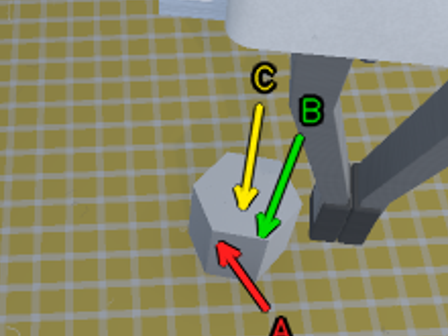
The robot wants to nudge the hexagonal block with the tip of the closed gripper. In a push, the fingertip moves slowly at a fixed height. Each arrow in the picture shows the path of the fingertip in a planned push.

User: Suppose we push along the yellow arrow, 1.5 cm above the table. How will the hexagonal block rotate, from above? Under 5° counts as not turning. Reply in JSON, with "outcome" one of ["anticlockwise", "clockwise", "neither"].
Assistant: {"outcome": "neither"}
